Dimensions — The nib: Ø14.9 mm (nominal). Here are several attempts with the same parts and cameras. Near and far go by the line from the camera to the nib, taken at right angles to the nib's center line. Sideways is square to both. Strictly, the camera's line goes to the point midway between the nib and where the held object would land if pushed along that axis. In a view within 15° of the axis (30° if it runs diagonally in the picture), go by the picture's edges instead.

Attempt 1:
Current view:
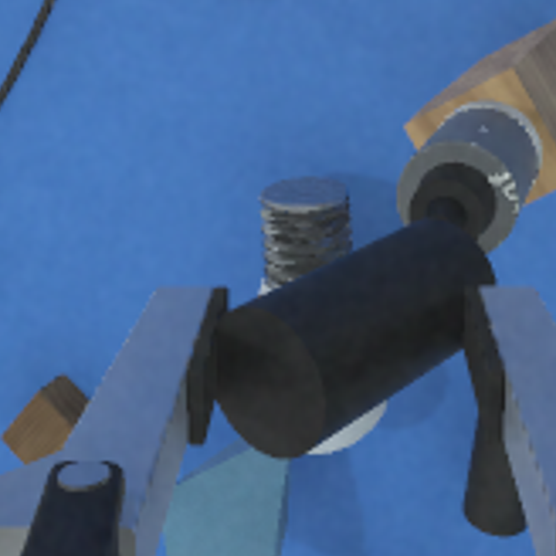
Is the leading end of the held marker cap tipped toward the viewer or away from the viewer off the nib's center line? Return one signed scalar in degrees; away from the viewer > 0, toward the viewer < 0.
-12.4
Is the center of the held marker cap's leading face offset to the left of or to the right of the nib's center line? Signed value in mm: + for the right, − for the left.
5.0
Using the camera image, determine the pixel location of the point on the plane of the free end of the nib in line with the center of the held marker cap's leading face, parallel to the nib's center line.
x=466, y=239
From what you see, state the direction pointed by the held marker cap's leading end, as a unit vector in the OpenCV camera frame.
[0.62, -0.18, 0.77]
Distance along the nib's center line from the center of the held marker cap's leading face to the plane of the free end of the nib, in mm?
20.0 mm

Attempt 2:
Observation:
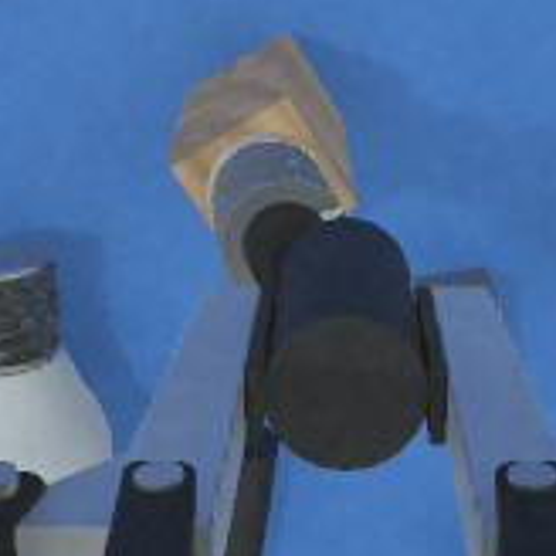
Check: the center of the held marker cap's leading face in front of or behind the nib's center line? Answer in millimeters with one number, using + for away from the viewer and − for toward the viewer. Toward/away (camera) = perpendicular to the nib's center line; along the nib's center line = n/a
2.9
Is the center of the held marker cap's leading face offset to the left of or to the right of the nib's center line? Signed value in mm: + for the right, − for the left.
6.7
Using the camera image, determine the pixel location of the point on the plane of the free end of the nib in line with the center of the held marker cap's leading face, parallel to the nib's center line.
x=343, y=273
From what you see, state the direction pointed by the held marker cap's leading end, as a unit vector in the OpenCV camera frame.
[0.00, -0.17, 0.99]
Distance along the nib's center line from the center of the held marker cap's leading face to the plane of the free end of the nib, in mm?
2.2 mm

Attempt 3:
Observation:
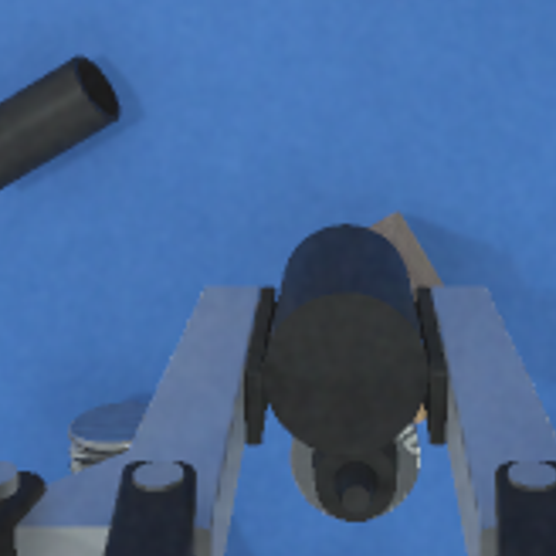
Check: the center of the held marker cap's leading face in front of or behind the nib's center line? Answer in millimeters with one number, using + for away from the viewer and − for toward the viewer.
-34.9
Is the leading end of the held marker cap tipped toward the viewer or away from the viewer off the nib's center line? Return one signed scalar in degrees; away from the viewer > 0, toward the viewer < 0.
0.0
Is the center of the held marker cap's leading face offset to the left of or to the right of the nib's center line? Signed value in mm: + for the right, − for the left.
-1.2
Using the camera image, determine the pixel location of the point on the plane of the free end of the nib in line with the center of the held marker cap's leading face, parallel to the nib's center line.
x=345, y=283
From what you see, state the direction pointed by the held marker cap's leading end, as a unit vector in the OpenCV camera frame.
[0.00, -0.07, 1.00]
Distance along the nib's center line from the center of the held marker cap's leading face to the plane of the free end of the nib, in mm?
2.2 mm

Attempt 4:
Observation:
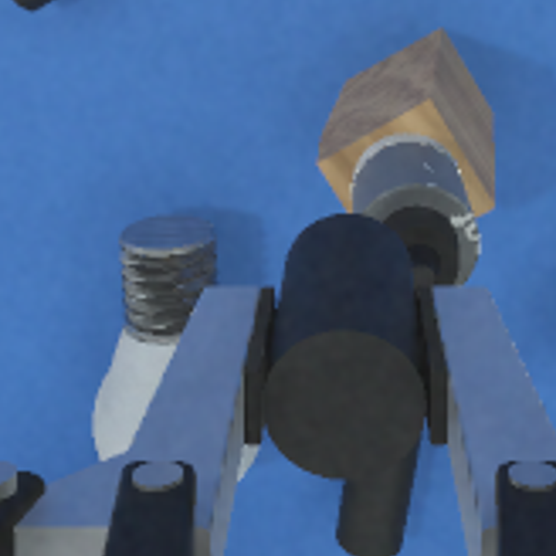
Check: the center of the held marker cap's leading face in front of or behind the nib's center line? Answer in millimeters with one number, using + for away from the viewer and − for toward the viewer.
-5.3
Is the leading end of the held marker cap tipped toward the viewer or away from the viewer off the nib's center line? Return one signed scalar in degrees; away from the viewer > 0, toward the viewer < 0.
-1.9
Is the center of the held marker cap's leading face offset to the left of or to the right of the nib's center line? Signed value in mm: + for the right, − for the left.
-11.5
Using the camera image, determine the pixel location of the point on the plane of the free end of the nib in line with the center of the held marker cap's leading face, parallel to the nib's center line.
x=348, y=252
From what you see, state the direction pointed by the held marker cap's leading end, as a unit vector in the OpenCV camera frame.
[0.02, -0.23, 0.97]
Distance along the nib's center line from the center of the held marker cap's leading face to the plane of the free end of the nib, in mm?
9.0 mm

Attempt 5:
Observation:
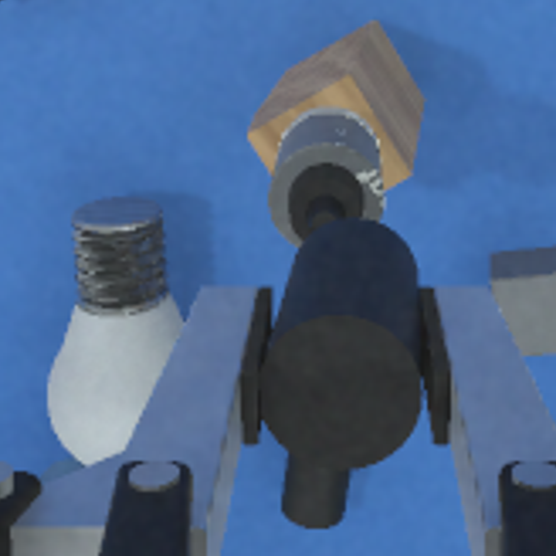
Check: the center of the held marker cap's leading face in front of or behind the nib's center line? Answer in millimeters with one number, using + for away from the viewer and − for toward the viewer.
-0.2
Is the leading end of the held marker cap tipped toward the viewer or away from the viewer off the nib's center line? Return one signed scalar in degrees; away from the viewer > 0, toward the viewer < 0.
0.0
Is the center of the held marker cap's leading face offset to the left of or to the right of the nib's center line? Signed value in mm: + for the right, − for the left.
5.2
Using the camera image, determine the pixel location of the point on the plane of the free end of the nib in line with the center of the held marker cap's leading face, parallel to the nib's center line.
x=353, y=223
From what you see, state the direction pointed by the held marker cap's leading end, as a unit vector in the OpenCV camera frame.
[0.05, -0.17, 0.98]
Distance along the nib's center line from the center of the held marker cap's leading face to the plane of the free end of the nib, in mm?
28.8 mm

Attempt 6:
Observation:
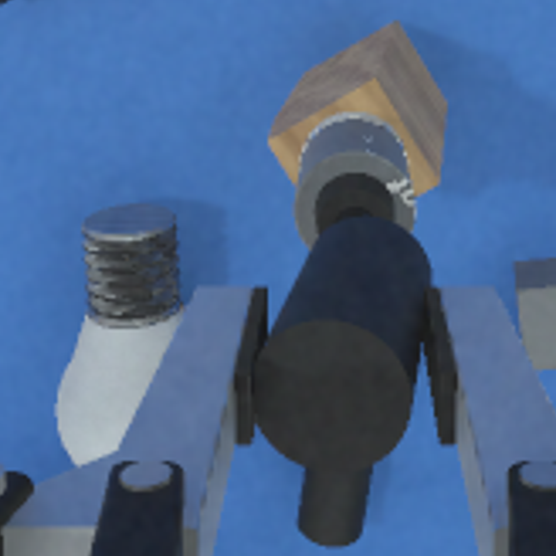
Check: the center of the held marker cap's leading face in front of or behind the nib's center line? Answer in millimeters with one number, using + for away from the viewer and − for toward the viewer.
0.6
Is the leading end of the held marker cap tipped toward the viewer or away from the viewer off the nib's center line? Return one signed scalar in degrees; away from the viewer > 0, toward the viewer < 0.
-0.9
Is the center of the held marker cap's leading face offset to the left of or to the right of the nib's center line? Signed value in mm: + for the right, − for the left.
1.8
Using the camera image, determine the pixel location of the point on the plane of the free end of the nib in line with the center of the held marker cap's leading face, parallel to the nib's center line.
x=366, y=240
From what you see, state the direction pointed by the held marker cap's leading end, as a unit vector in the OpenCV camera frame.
[0.13, -0.19, 0.97]
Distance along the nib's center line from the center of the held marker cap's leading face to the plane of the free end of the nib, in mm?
18.0 mm

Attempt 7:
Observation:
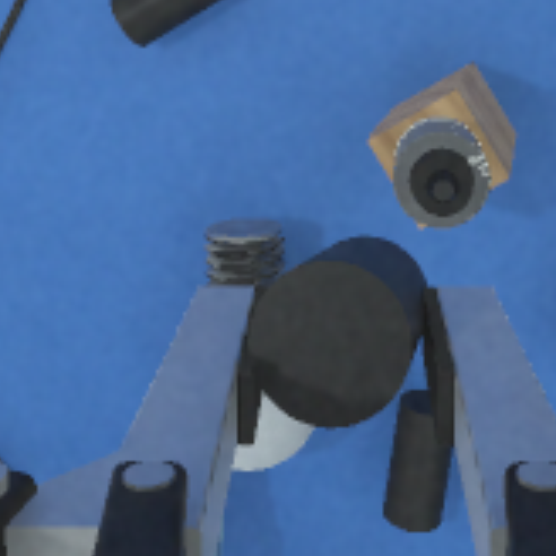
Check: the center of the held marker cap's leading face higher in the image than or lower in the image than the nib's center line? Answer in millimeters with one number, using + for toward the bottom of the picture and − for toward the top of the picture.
6.1
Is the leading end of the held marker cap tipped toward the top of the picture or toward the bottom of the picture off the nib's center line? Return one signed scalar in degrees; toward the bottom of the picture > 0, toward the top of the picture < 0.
6.9
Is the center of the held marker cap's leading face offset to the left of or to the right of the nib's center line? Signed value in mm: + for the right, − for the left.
-13.6
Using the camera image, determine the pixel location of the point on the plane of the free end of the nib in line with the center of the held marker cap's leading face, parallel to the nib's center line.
x=380, y=218
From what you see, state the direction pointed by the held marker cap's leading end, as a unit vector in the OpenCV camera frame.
[0.13, 0.07, 0.99]
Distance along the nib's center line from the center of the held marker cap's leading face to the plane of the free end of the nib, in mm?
Can't tell exactly when looking along the axis: about 50 to 75 mm. A side view would settle it.

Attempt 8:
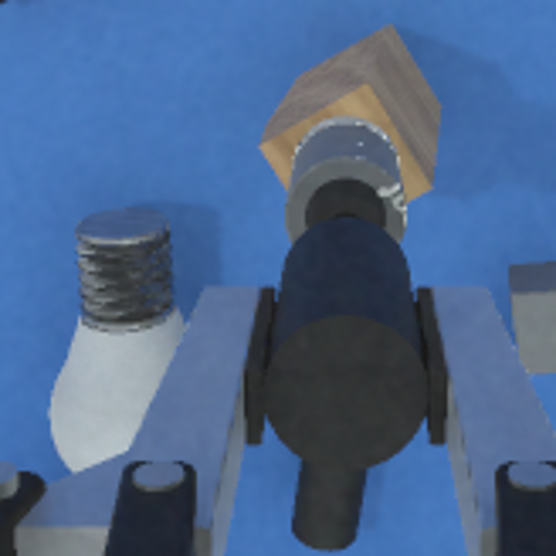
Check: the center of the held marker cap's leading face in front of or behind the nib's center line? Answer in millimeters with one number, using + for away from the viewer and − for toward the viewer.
0.0
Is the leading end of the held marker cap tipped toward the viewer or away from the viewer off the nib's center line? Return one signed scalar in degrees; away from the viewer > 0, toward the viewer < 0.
0.0
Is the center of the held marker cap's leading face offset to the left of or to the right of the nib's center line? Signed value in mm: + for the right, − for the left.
0.0
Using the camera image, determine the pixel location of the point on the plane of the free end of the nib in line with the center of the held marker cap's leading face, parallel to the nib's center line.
x=345, y=243
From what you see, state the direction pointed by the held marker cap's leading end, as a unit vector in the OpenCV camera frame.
[0.00, -0.17, 0.99]
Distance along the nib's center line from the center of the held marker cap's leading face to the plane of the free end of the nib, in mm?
17.1 mm
